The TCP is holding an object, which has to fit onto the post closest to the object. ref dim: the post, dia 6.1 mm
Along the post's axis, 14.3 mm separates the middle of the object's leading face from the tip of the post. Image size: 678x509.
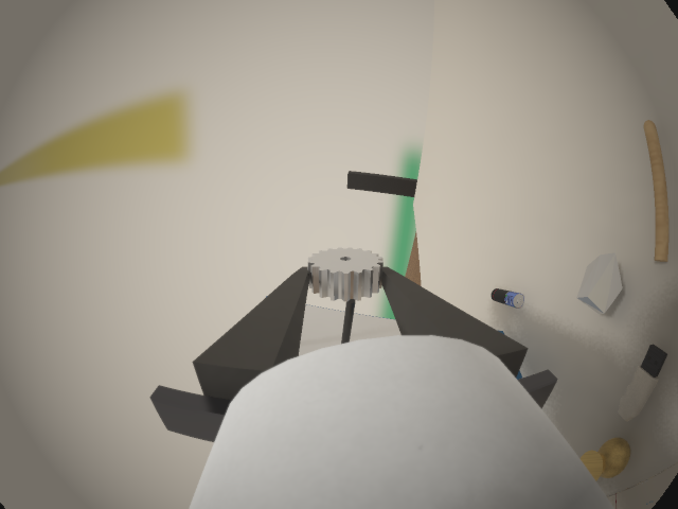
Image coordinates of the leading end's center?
(345, 283)

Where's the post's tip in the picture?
(351, 300)

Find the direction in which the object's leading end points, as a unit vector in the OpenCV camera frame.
[0.02, 0.96, 0.30]

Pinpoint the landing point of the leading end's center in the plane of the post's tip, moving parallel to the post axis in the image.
(343, 302)

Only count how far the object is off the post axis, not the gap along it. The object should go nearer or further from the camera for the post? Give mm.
Further, 3.4 mm.

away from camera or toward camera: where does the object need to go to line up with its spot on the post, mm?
away from camera, 3.4 mm

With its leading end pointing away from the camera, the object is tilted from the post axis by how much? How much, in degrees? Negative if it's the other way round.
-6

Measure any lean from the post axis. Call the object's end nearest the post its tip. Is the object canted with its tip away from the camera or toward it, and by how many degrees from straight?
Tip toward the camera, 6°

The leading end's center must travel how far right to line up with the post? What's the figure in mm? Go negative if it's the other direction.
4.8

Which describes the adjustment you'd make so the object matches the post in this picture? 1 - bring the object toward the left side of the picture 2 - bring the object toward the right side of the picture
2

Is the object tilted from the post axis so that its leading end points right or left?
Right

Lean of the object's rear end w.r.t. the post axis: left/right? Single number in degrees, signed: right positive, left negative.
-5
